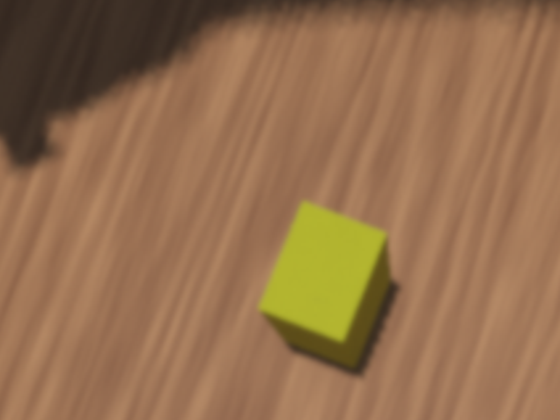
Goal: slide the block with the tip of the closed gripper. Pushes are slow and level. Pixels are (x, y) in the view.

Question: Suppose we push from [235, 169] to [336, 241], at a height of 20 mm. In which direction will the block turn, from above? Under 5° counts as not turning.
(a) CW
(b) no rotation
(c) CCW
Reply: a
